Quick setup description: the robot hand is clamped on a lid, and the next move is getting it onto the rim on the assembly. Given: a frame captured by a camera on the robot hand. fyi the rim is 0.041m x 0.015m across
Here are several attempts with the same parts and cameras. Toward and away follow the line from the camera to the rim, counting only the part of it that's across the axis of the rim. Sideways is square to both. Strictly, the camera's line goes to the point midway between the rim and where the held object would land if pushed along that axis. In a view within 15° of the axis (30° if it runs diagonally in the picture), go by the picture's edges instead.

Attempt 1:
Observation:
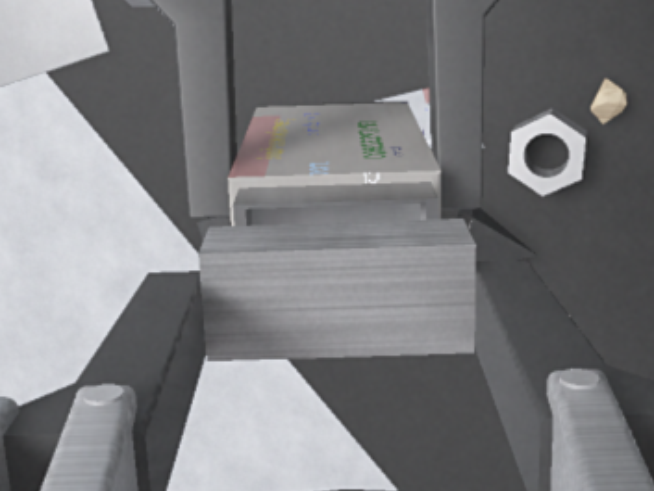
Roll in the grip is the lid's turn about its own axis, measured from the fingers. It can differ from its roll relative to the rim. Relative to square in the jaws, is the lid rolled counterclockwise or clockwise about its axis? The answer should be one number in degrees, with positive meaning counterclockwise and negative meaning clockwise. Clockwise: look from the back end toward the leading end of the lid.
0
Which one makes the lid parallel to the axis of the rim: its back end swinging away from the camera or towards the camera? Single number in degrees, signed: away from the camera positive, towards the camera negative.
0
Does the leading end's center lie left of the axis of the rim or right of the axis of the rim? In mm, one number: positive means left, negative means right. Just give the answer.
0.0
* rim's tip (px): [336, 237]
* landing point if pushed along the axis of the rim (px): [336, 237]
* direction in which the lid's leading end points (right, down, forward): [-0.01, -0.30, 0.95]

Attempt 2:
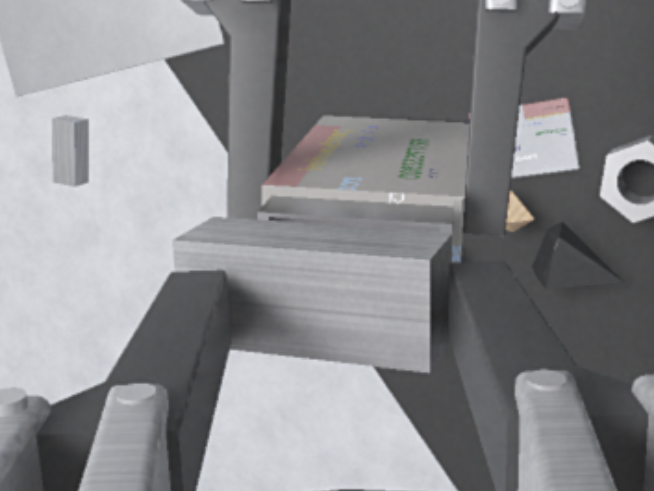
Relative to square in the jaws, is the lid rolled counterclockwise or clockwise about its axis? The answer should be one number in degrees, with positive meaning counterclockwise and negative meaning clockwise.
0
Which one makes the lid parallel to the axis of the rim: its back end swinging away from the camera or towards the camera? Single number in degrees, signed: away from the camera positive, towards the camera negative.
-4
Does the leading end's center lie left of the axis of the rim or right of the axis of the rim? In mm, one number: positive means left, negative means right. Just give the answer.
+2.3
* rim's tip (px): [352, 252]
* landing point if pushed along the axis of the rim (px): [351, 226]
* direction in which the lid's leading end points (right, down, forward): [0.33, -0.28, 0.90]

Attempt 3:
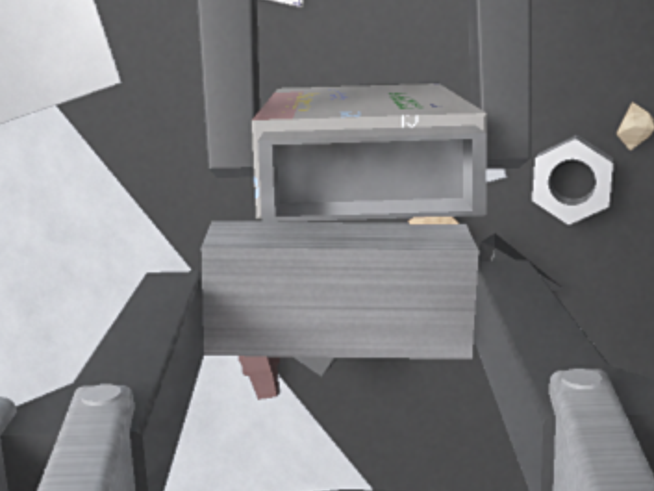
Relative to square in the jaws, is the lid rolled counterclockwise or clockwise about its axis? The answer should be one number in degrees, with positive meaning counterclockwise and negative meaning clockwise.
-3
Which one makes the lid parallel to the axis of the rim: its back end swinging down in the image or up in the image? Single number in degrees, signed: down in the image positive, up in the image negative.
-5
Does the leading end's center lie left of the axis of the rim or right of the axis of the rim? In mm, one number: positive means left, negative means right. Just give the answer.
+6.3
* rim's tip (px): [373, 178]
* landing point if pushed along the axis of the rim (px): [338, 267]
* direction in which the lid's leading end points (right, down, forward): [-0.01, -0.30, 0.95]

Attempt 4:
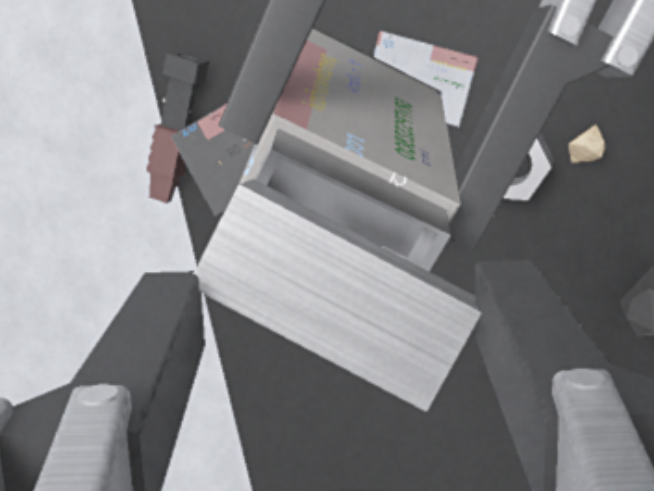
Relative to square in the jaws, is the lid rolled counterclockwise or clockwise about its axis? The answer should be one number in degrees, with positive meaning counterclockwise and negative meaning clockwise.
-30
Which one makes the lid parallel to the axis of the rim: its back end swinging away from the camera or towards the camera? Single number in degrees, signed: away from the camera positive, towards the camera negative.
+17
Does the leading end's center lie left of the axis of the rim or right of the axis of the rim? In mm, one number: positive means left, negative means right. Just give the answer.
0.0
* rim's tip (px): [345, 222]
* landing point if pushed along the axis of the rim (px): [345, 223]
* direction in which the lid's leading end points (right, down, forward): [0.06, -0.12, 0.99]

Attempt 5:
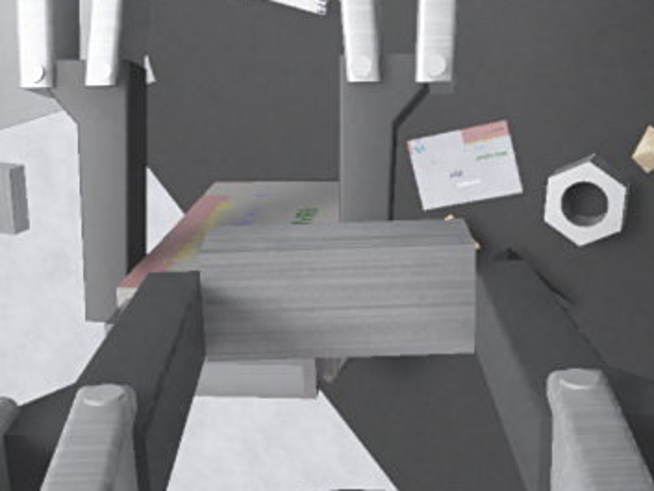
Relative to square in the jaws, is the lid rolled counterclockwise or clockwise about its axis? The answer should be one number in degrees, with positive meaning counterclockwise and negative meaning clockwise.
0
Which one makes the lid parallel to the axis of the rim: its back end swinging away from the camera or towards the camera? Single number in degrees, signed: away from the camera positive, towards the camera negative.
+3
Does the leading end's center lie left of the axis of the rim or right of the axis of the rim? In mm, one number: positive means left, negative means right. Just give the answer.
-14.6
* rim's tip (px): [210, 361]
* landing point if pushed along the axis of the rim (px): [340, 265]
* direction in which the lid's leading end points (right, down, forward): [-0.01, -0.30, 0.95]

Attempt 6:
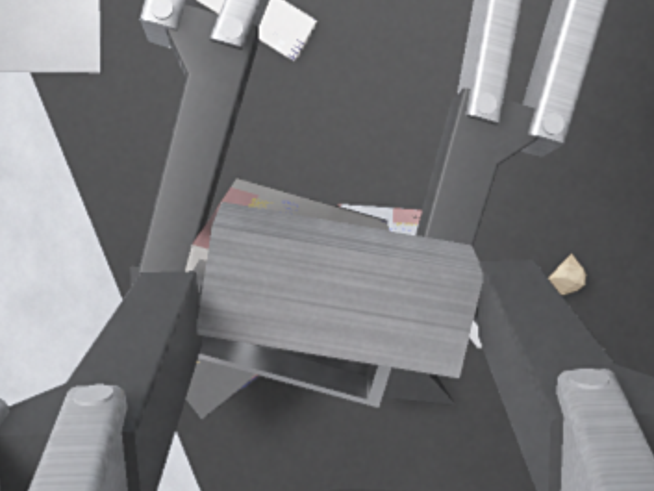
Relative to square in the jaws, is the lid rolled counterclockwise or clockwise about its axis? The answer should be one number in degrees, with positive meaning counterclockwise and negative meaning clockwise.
-12
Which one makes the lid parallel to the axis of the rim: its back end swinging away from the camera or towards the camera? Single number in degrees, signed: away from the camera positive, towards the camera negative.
-5
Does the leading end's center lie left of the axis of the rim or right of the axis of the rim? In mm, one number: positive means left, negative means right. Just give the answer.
-8.5
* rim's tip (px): [285, 342]
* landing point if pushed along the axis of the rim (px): [337, 267]
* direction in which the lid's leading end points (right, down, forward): [-0.01, -0.30, 0.95]

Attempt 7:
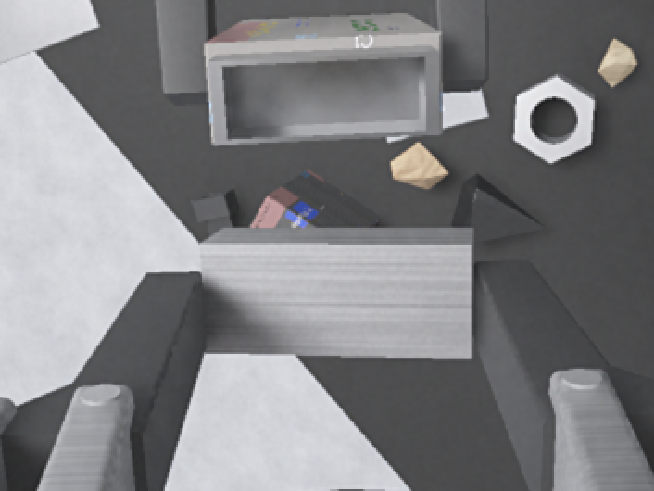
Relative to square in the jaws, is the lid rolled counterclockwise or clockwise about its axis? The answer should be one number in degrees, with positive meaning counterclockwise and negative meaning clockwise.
0
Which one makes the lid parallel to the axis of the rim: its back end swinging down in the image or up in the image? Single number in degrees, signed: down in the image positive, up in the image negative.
+4
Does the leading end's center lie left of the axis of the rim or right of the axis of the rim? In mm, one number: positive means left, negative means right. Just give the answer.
-4.0
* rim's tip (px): [325, 98]
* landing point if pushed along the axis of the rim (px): [347, 268]
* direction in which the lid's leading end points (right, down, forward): [0.15, -0.19, 0.97]

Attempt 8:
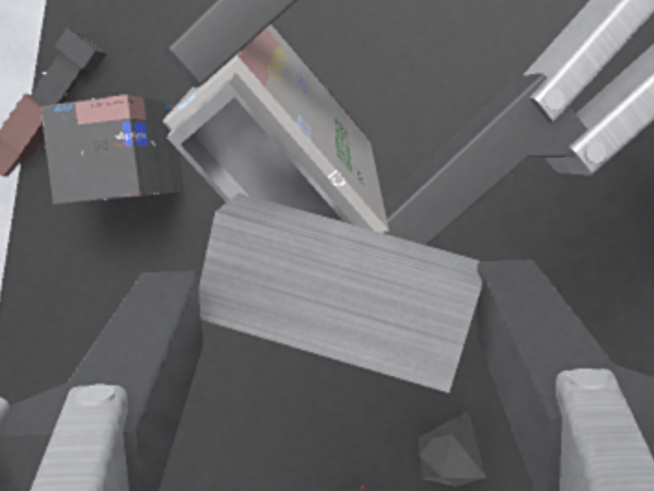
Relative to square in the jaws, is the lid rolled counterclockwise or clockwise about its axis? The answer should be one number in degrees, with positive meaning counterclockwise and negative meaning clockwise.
-16
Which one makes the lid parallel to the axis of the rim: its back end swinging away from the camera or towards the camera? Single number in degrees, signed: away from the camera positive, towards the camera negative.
+2
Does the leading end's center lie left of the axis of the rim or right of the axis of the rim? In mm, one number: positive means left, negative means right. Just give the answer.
-14.0
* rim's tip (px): [274, 195]
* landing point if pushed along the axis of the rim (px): [346, 264]
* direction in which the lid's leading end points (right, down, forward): [0.15, -0.25, 0.96]
